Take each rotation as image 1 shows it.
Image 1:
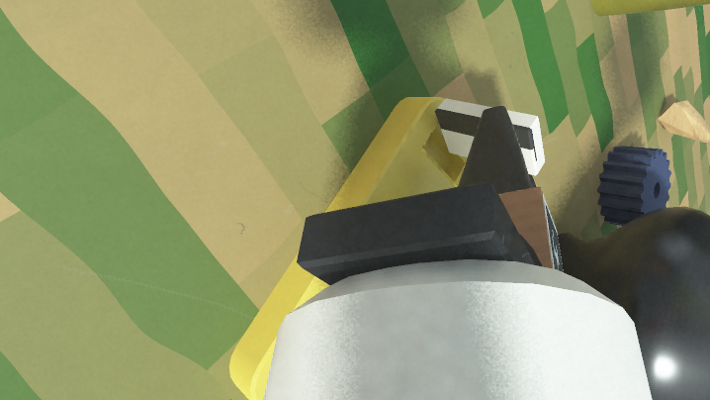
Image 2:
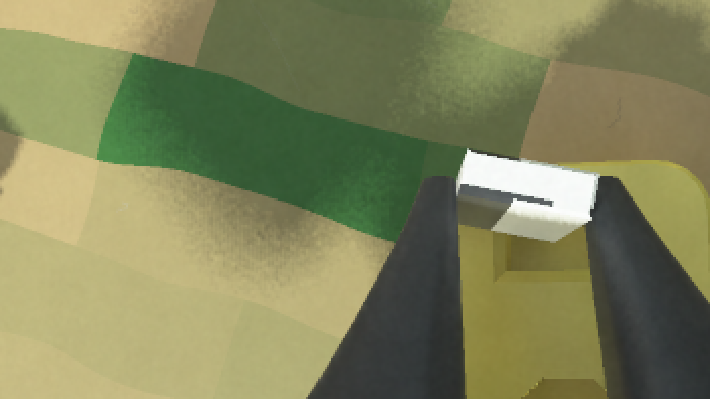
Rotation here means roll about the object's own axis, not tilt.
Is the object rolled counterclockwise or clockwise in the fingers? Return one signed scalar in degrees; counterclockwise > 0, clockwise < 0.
-11
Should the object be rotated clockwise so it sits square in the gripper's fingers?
No
